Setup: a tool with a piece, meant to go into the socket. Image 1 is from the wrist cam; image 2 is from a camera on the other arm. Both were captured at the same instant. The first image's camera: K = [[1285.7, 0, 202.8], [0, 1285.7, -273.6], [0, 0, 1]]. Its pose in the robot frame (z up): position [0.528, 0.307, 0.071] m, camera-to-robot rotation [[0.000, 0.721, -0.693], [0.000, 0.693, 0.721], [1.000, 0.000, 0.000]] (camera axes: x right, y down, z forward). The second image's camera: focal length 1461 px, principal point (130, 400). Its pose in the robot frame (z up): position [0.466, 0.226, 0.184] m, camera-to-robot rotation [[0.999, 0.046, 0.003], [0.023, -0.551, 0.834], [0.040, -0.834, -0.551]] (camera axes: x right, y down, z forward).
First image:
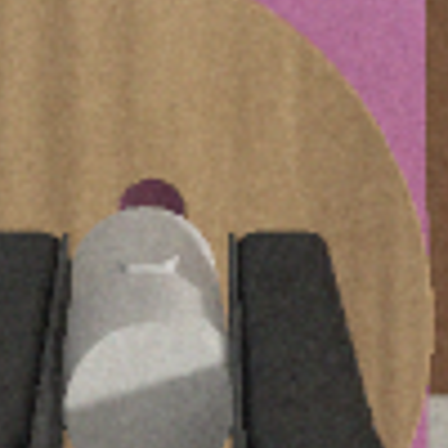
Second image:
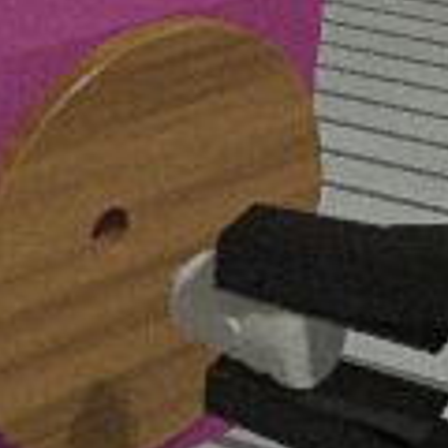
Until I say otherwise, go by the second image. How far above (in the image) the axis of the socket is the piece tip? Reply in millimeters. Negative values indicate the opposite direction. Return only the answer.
-1.8
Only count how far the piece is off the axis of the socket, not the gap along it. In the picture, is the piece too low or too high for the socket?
It's too low in the picture.
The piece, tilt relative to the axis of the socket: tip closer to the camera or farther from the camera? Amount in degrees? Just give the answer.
Farther, 2°
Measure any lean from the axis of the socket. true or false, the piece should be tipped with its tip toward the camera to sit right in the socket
true
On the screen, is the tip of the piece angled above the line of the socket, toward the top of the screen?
No
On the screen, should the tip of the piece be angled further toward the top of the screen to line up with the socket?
Yes
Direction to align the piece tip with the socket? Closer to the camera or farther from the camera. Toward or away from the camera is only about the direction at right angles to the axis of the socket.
Farther
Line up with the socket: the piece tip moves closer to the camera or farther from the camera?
Farther
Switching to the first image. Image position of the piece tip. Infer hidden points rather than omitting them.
(141, 260)
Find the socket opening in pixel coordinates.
(150, 214)
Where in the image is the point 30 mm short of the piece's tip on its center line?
(149, 402)
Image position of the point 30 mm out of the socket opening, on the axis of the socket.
(138, 321)
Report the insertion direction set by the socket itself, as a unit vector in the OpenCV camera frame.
[0.00, 0.03, 1.00]
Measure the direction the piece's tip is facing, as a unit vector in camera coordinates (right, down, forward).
[-0.07, 0.02, 1.00]
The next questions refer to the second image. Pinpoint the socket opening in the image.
(110, 230)
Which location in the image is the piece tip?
(181, 282)
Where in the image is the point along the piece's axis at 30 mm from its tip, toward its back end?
(312, 344)
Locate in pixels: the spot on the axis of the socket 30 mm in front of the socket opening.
(227, 296)
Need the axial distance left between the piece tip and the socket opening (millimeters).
21.7 mm
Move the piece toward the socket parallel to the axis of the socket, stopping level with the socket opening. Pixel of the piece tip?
(98, 235)
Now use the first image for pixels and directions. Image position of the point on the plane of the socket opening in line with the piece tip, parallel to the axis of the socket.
(150, 191)
